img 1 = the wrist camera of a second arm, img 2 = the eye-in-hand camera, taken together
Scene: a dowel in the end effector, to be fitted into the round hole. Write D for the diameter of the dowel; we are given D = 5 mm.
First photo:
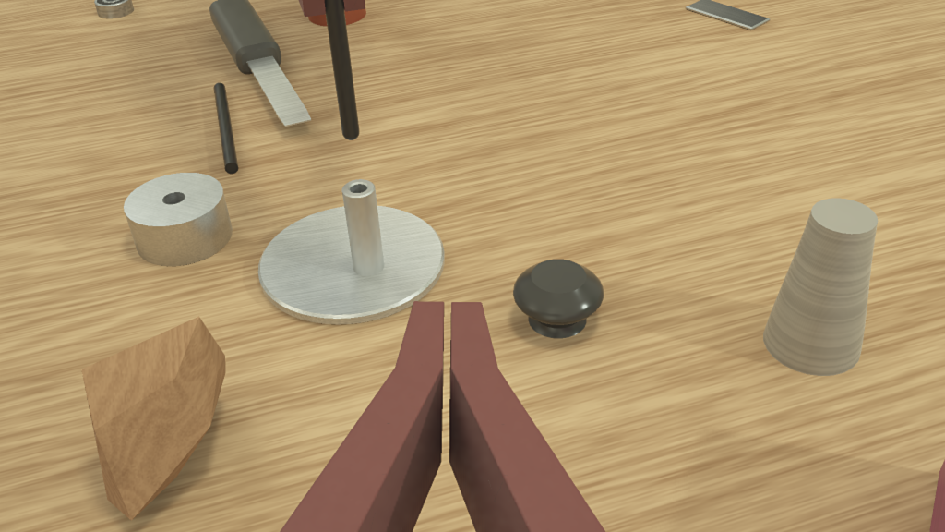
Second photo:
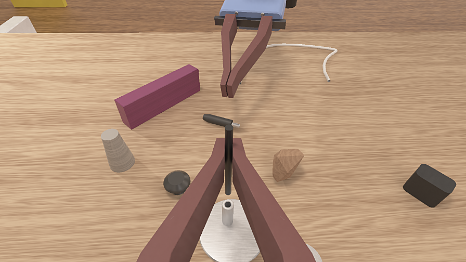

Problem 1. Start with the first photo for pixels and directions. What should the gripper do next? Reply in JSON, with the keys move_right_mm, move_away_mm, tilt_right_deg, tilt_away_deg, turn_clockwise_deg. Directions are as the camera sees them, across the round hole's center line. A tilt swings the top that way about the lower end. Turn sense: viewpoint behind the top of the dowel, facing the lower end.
{"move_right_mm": 0.0, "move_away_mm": 0.0, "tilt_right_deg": 0, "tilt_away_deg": 0, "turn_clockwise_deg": 0}
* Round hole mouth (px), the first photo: (358, 187)
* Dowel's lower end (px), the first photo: (351, 139)
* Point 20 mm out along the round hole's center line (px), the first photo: (350, 127)
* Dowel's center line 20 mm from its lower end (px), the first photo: (343, 74)
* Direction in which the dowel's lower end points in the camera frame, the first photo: [0.04, 0.79, 0.61]
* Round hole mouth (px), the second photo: (227, 204)
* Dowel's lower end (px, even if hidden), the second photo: (228, 193)
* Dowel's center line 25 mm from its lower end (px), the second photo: (228, 174)
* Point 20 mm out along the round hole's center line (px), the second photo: (228, 191)
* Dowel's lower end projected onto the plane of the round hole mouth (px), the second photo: (227, 204)
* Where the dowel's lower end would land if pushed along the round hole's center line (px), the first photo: (358, 187)
